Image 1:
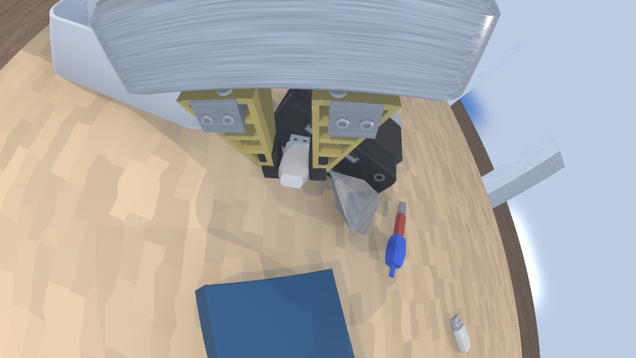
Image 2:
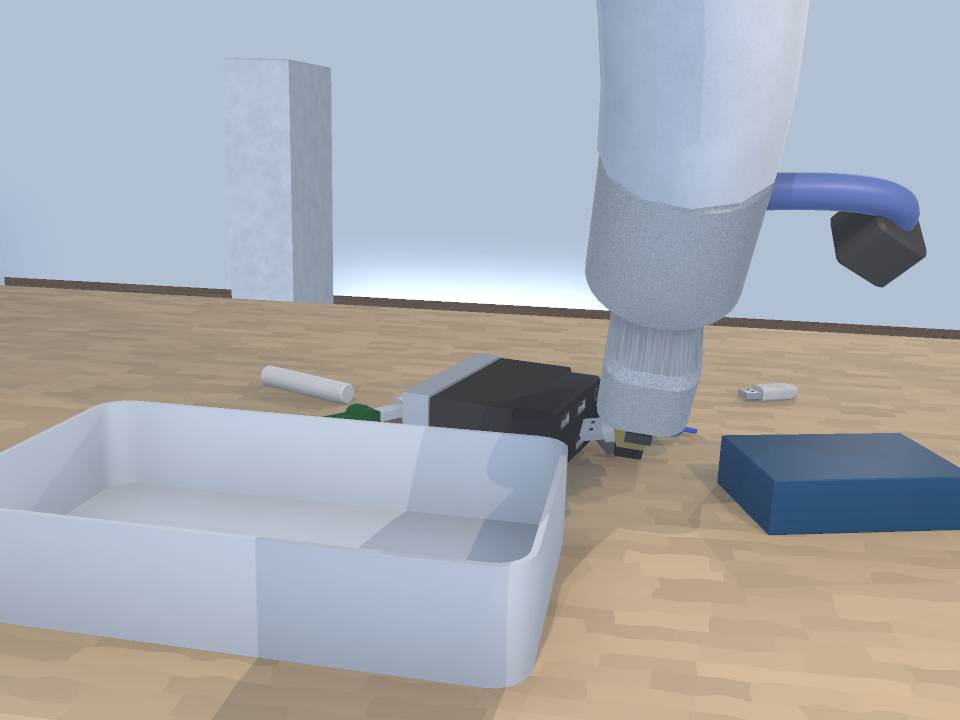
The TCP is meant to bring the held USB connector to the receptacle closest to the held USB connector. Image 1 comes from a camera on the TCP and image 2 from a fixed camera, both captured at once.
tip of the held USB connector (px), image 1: (300, 138)
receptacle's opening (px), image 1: (315, 132)
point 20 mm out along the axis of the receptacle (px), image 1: (307, 153)
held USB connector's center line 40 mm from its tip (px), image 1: (291, 180)
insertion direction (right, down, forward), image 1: [0.22, -0.72, 0.66]
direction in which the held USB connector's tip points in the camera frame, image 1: [0.06, -0.60, 0.80]
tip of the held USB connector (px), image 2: (582, 430)
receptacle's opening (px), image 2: (565, 420)
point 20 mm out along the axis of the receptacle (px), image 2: (602, 426)
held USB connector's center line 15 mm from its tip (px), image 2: (611, 427)
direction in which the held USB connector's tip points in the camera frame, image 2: [-0.91, 0.11, 0.41]
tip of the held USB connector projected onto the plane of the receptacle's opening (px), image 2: (560, 426)
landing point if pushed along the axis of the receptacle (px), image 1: (305, 127)

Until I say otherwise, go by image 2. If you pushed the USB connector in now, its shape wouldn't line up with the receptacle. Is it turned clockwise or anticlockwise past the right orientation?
It's turned anticlockwise past it.

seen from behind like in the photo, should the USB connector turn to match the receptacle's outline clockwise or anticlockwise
clockwise

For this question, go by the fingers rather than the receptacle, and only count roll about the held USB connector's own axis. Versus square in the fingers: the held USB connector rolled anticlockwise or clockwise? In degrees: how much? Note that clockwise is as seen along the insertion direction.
clockwise, 8°

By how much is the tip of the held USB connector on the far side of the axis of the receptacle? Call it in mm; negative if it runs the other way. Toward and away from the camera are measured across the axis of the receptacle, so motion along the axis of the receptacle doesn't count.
-6

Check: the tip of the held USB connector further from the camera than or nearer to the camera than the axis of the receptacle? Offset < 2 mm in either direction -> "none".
nearer

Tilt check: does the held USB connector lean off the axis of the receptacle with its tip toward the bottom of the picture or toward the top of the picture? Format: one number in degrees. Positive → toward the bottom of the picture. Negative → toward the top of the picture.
13

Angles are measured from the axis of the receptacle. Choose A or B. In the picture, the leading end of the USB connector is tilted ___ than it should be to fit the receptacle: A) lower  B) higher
A
